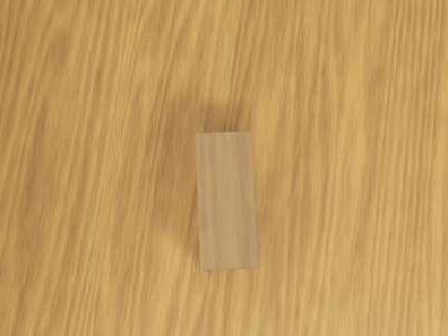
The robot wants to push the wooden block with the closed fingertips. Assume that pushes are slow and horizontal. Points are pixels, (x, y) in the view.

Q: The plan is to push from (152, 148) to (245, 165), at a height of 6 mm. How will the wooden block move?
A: It slides, and turns clockwise by about 45° (seen from above).
